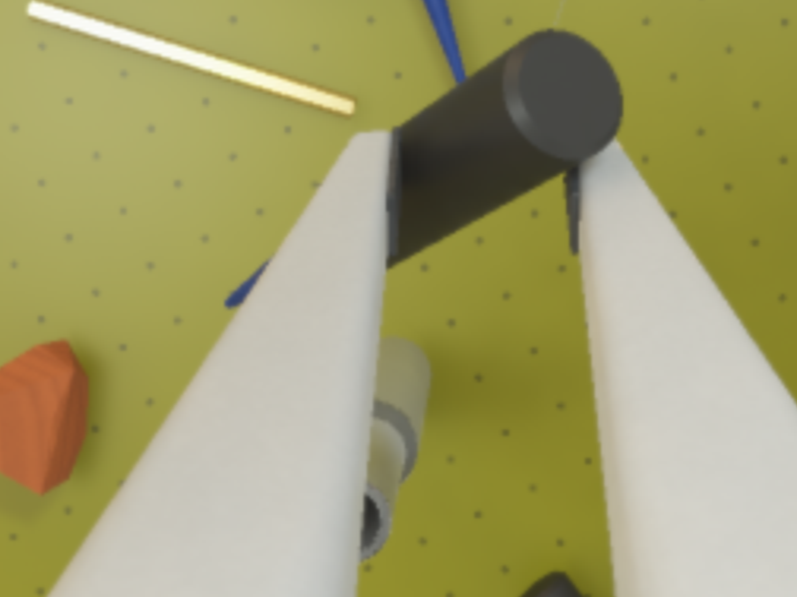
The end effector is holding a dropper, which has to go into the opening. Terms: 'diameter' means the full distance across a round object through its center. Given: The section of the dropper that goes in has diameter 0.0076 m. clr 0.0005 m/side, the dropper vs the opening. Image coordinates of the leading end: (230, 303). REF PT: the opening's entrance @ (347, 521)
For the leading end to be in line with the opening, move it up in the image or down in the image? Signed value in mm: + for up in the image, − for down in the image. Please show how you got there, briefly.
Leading end at (230, 303), opening at (347, 521)
Gap along the axis ≈ 2.3 mm
Pushed straight in, it lands at (232, 300)
Its miss has a component of 219.7 px up in the image
Scale that way ≈ 7.62 px/mm
Offset = 219.7 / 7.62 = 28.8 mm
Answer: -28.8
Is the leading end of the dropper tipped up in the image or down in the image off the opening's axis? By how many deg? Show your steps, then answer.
Leading end at (230, 303)
50 mm back along its center line: (387, 204)
If it were straight, that would be at (163, 360)
The difference has a component of 148.7 px up in the image
At about 9.54 px/mm, that's 148.7 / 9.54 = 15.6 mm
Its tail end leans asin(15.6 / 50) = 18° that way, so its leading end points down in the image
Answer: 18 deg down
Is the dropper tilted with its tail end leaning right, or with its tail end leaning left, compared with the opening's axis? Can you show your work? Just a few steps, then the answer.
Leading end at (230, 303)
50 mm back along its center line: (387, 204)
If it were straight, that would be at (163, 360)
The difference has a component of 215.5 px right
At about 9.54 px/mm, that's 215.5 / 9.54 = 22.6 mm
Its tail end leans asin(22.6 / 50) = 27° that way, so its leading end points left
Answer: Right
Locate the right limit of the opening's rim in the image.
(380, 521)
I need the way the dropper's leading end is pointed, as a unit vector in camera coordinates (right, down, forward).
[-0.43, 0.30, 0.85]
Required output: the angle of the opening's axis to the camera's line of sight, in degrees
14
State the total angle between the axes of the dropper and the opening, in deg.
33
